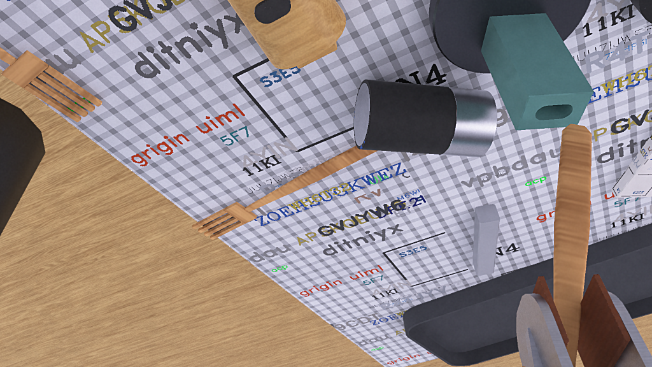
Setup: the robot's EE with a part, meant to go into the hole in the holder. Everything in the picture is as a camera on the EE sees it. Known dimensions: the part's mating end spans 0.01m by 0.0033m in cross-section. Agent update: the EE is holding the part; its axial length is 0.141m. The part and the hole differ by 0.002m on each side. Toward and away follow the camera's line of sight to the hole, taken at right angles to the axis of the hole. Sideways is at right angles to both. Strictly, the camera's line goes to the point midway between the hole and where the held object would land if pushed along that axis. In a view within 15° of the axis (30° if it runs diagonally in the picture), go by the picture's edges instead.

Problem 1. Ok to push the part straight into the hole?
No. Swing the part's rear end 16 degrees right and 21 degrees away from the camera, pivoting on its leading end. Turn it 3 degrees clockwise, as seen from its rear end. Shift the part 4.5 mm left and 4.8 mm towards the camera. Then slide it straight in.
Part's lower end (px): (577, 127)
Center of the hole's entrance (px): (554, 112)
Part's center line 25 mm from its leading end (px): (574, 170)
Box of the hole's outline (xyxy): [535, 104, 572, 120]
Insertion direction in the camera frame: [-0.08, -0.77, 0.64]
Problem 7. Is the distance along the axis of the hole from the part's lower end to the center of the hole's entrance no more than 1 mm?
No
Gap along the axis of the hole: 7.1 mm
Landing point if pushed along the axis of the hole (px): (569, 113)
